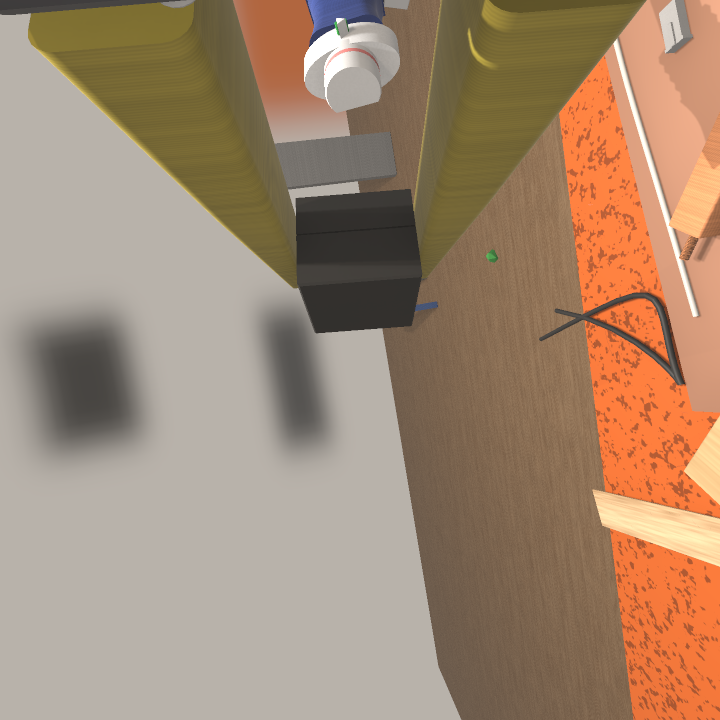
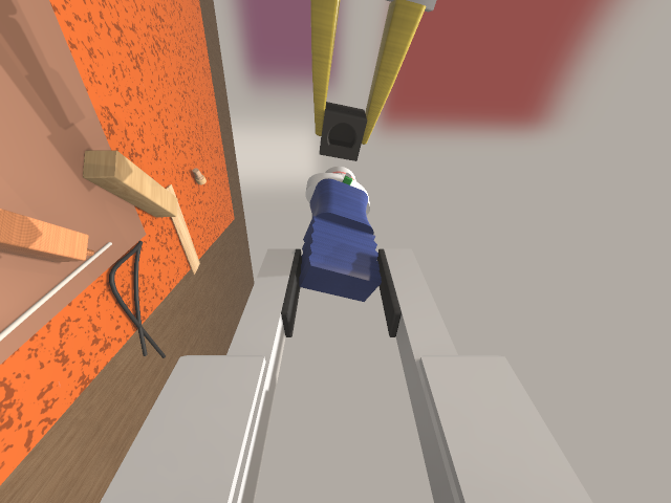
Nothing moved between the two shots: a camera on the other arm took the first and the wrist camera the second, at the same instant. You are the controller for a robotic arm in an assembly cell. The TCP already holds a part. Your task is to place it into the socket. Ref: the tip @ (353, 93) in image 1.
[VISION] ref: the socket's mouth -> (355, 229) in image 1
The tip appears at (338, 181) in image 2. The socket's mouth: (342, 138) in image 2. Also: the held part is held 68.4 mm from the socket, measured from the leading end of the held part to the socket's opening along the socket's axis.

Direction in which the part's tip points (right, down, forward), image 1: [0.07, 0.94, -0.35]

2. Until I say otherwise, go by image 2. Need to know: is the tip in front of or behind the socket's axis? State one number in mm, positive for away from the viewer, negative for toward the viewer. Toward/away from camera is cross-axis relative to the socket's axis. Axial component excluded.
2.0

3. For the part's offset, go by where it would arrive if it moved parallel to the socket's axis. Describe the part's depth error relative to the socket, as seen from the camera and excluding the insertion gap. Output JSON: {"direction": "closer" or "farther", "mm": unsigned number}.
{"direction": "farther", "mm": 2.0}
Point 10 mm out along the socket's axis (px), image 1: (354, 205)
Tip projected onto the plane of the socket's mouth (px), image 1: (365, 233)
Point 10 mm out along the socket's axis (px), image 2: (342, 143)
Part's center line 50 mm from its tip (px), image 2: (339, 231)

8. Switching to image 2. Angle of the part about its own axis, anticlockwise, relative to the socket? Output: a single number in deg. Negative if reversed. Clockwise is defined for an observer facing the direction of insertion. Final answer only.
-12

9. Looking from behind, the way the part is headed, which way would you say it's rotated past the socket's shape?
Clockwise.

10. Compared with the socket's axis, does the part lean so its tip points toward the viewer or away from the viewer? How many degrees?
0 degrees

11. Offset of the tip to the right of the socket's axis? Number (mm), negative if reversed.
-3.8

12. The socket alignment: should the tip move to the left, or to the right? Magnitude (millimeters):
Right, 3.8 mm
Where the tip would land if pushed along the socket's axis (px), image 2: (337, 141)
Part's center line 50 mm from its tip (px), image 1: (346, 14)

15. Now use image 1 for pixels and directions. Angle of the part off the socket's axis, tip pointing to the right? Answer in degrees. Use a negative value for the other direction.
0

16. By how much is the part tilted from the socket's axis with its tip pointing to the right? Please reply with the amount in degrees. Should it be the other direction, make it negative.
0
